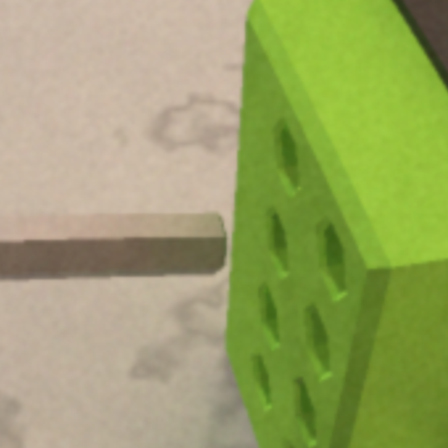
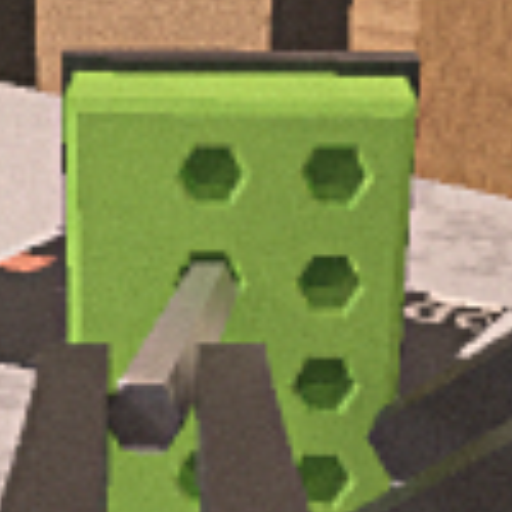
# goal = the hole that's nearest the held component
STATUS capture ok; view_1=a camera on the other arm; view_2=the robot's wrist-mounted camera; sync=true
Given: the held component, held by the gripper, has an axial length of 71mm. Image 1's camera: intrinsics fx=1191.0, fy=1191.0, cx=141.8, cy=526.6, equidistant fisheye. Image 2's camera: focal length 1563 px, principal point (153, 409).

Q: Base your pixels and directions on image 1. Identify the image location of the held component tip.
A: (219, 244)
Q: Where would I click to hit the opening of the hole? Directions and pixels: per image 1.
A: (276, 242)
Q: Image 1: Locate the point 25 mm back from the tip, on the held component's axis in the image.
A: (32, 247)
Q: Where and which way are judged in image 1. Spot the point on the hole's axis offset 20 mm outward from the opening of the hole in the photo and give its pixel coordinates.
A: (133, 267)
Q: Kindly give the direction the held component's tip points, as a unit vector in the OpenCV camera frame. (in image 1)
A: [0.98, -0.06, 0.19]
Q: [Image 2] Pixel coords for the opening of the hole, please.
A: (209, 282)
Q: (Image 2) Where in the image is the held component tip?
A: (208, 289)
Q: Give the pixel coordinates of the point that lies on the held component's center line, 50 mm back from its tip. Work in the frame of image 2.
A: (168, 368)
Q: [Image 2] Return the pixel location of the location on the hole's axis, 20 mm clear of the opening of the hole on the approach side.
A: (207, 329)
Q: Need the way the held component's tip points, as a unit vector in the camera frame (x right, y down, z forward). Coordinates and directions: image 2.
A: [0.12, -0.25, 0.96]
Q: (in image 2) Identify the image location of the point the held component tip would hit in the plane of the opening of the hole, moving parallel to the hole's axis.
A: (209, 271)
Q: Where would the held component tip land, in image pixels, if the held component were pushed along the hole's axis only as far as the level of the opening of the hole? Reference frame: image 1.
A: (277, 234)
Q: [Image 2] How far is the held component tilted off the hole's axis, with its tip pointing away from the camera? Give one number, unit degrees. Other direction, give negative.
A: 9
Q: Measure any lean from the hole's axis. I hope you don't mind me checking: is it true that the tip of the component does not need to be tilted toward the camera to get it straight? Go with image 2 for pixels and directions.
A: No
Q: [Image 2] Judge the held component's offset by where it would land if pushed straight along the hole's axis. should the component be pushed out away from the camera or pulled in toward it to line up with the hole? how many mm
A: pushed out away from the camera, 1.6 mm
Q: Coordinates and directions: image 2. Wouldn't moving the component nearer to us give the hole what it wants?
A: No
